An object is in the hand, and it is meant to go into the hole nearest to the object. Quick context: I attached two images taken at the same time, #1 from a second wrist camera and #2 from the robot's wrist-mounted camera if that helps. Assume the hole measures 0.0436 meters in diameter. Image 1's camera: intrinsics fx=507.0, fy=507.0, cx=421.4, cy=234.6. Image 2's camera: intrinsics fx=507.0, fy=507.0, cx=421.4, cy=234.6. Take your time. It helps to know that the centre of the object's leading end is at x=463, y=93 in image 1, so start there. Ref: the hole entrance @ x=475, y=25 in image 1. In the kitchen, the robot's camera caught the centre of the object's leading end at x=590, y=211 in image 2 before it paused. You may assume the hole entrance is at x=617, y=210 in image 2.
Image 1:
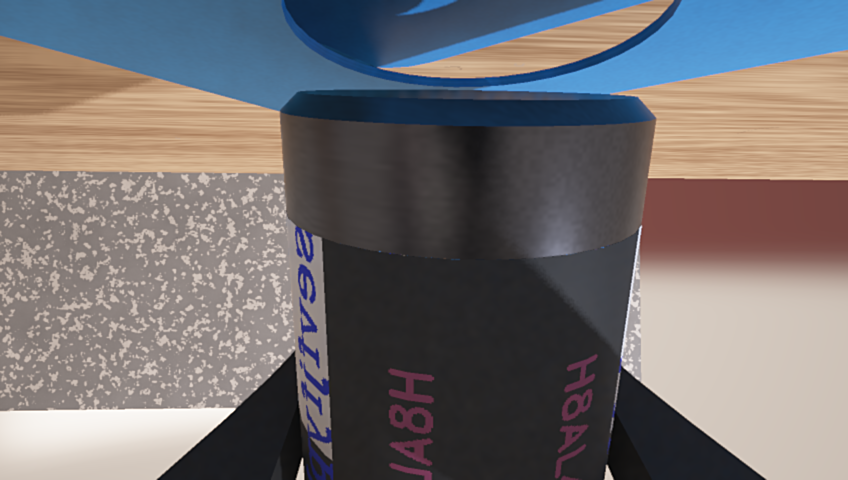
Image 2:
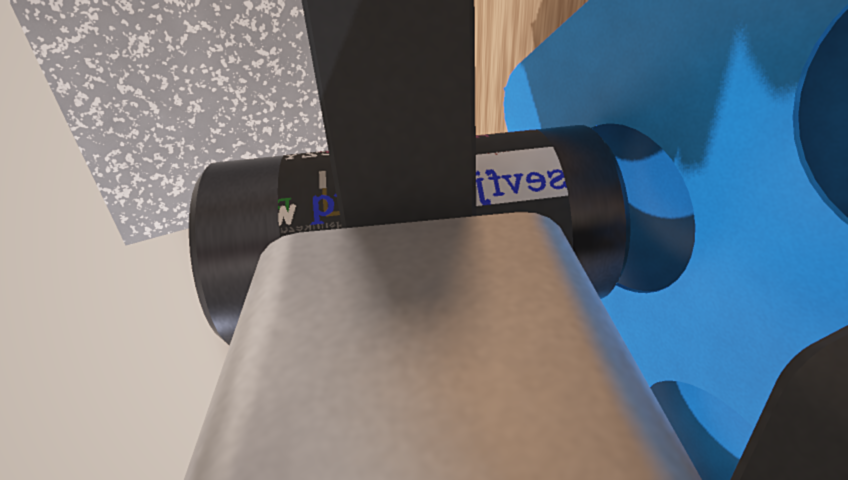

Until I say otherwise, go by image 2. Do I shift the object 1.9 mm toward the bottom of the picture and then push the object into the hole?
No. Swing the object's back end 13 degrees toward the bottom of the picture and 15 degrees nearer to the camera, pivoting on its leading end. Then make that move, and push it straight in.
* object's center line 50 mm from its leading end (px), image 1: x=451, y=444
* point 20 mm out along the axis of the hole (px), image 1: x=475, y=197
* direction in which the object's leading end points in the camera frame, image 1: [0.01, -0.96, -0.29]
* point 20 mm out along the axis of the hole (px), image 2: x=553, y=234
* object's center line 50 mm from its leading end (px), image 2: x=388, y=235
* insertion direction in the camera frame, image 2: [0.89, -0.29, 0.35]
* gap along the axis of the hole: 7.4 mm
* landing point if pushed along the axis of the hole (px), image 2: x=613, y=203
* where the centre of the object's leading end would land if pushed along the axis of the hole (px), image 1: x=463, y=31
